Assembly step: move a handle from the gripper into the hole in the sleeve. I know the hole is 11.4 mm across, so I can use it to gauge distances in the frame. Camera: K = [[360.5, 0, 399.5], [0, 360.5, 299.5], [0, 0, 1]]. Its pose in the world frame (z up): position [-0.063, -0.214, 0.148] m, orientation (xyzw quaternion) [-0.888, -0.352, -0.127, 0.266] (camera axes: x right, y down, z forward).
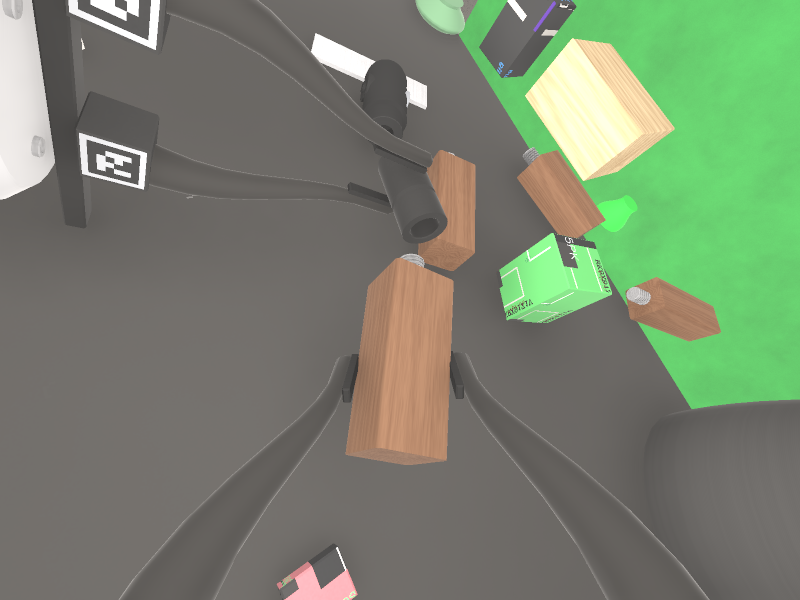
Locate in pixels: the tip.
(411, 261)

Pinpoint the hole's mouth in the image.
(425, 229)

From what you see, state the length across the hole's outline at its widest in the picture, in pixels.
30 px

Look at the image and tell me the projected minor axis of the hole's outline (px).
17 px

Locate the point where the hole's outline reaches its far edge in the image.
(427, 236)

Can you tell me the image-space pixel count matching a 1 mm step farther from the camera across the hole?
1.5

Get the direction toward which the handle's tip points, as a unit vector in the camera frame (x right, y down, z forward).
[0.09, -0.85, 0.51]

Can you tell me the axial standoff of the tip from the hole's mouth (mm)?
7.7 mm

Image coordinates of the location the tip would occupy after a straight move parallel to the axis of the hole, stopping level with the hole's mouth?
(405, 244)

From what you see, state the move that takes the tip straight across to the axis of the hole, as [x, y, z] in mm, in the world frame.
[1.4, 3.8, 9.7]

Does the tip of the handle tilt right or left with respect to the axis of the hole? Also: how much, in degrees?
right, 19.4°

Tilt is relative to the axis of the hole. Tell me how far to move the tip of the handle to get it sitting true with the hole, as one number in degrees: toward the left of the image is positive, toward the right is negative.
19.4°

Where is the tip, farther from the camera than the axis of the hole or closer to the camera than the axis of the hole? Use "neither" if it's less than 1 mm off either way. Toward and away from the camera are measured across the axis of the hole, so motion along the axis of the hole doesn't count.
farther

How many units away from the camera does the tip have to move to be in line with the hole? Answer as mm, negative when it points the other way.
-5.4

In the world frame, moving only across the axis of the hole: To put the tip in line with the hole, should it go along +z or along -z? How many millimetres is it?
+z, 9.7 mm

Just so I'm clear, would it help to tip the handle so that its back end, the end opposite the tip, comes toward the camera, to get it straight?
No

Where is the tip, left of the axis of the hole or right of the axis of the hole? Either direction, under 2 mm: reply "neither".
left

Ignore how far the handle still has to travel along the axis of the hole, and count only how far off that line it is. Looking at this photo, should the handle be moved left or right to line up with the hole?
It should be moved right.
